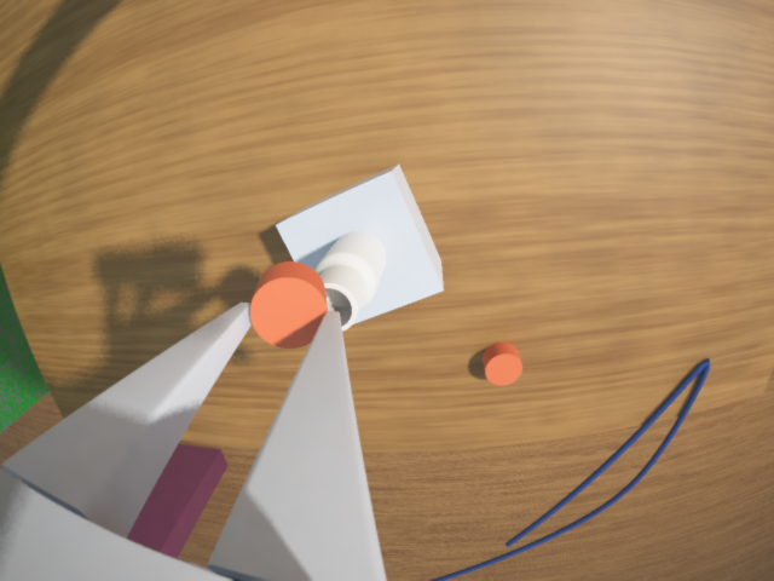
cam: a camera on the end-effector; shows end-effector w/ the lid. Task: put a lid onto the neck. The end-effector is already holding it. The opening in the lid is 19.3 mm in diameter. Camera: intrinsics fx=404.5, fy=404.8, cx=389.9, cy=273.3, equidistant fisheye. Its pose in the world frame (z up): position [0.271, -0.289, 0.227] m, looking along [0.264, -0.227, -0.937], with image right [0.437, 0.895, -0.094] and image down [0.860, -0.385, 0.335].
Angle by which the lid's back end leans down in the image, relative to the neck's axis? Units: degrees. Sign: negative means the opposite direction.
0

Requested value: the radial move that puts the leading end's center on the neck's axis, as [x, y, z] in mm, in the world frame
[10.8, 8.6, 0.0]

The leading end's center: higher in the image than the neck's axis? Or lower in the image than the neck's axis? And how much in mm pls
6 mm higher

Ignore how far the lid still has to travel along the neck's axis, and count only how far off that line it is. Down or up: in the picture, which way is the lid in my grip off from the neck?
up

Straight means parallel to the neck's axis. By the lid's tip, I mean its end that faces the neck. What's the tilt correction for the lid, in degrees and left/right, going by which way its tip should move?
16° right

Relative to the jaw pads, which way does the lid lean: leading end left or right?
Left

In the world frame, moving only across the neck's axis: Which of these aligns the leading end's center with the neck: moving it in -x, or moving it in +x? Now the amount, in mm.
11 mm +x

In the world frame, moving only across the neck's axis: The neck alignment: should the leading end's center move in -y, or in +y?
+y

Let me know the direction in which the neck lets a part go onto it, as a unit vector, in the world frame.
[0.00, 0.00, -1.00]

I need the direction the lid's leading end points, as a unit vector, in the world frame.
[-0.13, -0.24, -0.96]
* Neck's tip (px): (330, 308)
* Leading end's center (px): (291, 294)
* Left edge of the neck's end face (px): (304, 307)
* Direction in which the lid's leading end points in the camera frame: [-0.18, -0.34, 0.92]
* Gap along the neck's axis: 3 mm
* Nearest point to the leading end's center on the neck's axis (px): (327, 313)
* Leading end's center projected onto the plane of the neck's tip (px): (294, 291)
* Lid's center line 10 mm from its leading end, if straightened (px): (281, 307)
